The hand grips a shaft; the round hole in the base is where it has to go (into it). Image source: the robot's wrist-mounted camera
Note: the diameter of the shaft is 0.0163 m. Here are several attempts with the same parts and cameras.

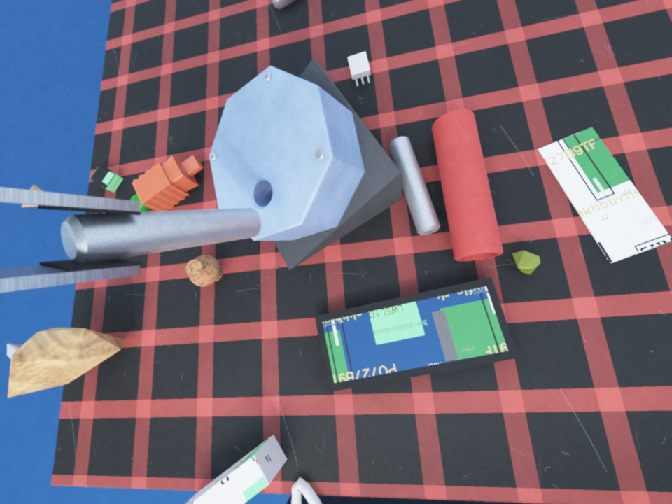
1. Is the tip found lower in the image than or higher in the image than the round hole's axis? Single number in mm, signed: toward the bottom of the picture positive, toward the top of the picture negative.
17.9
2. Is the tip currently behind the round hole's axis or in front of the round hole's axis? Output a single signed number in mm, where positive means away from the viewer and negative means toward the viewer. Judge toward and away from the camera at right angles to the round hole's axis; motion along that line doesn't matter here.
-20.0
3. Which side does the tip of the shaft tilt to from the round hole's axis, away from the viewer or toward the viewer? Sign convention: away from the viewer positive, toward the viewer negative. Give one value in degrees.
1.3
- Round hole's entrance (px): (261, 192)

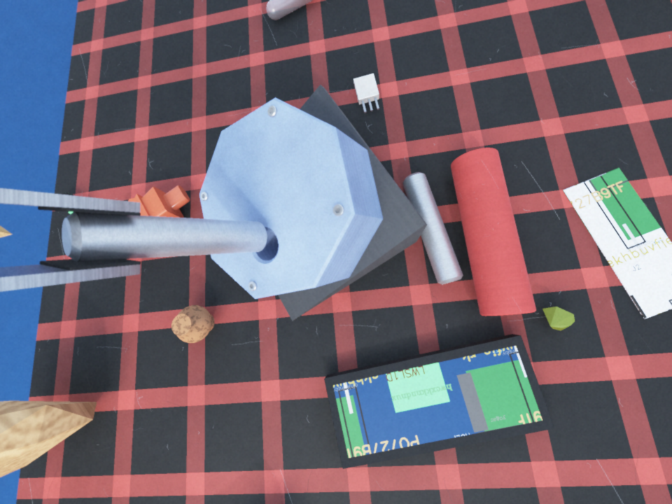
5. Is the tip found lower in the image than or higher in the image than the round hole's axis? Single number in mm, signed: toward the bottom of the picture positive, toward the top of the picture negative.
-4.7
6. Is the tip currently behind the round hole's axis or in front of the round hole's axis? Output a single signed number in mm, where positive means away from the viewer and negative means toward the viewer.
0.7
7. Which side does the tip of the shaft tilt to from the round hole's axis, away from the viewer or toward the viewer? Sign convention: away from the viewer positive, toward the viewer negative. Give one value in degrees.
-7.8
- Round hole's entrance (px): (264, 245)

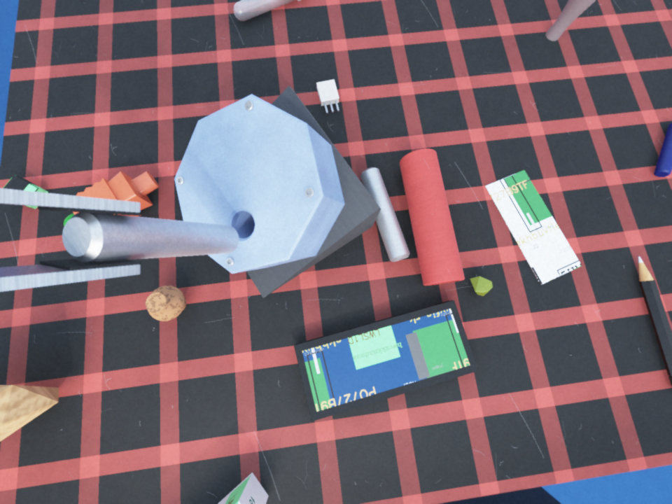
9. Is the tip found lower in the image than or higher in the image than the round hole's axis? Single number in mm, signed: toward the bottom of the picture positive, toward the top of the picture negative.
9.1
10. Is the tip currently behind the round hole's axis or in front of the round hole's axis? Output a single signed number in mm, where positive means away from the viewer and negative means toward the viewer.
-0.6
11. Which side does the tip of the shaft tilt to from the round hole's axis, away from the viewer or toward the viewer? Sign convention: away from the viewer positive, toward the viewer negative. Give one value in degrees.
4.8
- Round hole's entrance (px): (241, 224)

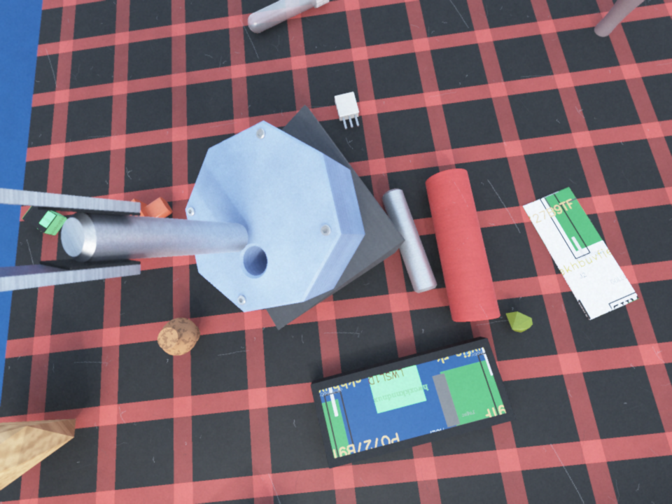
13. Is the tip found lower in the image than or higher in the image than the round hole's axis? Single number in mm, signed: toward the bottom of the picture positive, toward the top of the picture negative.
-14.0
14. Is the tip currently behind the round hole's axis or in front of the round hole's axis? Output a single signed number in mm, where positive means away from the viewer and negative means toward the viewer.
6.3
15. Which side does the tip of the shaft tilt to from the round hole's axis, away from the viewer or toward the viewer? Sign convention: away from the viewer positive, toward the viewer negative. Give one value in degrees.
2.4
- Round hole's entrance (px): (253, 261)

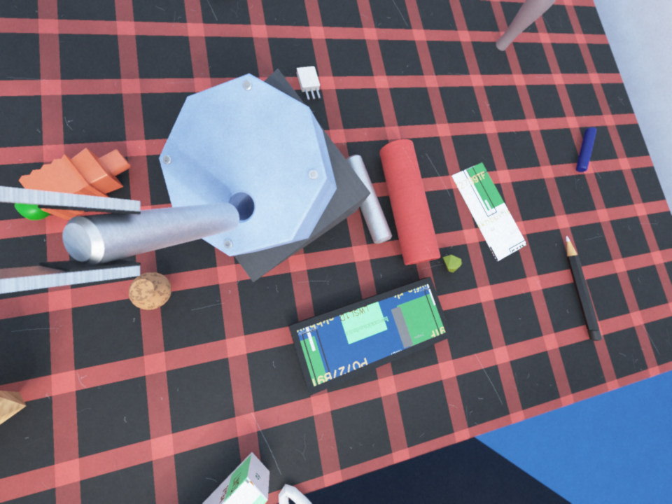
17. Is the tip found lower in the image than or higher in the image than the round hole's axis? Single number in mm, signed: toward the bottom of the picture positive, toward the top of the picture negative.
7.0
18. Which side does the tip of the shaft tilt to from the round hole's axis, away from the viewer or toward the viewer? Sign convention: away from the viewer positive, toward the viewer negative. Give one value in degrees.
-5.4
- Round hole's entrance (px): (240, 206)
